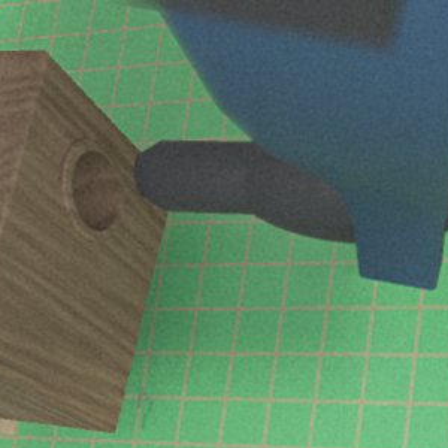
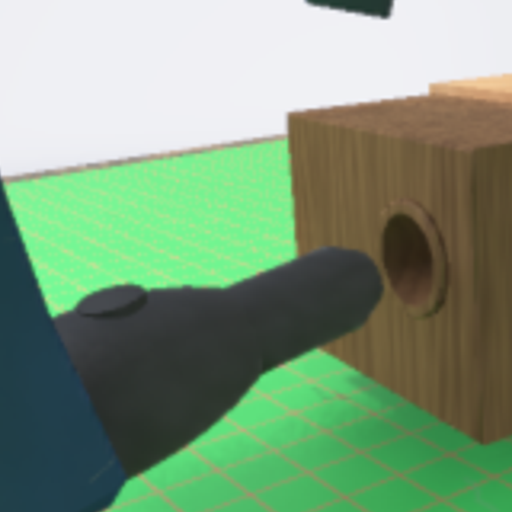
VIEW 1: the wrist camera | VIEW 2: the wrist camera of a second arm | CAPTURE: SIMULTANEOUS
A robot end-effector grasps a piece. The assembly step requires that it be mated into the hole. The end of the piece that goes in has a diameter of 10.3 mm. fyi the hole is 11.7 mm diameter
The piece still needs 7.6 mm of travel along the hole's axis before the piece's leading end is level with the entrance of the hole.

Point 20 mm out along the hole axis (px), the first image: (211, 196)
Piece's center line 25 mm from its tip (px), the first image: (302, 179)
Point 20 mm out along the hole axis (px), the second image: (258, 293)
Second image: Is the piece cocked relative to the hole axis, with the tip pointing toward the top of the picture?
Yes
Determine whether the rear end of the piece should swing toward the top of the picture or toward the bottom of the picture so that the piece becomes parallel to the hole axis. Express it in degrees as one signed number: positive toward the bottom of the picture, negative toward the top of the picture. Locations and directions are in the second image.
-9.4
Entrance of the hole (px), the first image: (96, 191)
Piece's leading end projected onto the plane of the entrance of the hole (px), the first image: (100, 174)
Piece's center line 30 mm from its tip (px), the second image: (130, 380)
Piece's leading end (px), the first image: (143, 175)
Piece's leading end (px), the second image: (365, 276)
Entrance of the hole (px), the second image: (406, 259)
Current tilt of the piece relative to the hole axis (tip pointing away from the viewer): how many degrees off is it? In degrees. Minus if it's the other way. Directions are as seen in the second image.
2.4
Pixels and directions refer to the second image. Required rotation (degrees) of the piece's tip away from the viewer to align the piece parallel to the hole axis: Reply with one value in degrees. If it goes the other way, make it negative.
-2.4
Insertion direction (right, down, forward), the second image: [0.85, -0.17, 0.51]
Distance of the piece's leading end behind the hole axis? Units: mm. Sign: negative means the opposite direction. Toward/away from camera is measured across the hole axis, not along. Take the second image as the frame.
-2.7
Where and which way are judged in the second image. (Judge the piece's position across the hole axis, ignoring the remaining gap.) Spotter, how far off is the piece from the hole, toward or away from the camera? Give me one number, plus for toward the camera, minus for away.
+2.7 mm
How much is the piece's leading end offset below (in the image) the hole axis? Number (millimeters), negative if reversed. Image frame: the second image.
0.9
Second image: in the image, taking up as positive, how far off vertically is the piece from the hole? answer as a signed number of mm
-0.9 mm
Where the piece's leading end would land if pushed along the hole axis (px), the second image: (419, 264)
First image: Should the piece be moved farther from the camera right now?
No
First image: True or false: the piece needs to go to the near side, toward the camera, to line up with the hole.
True
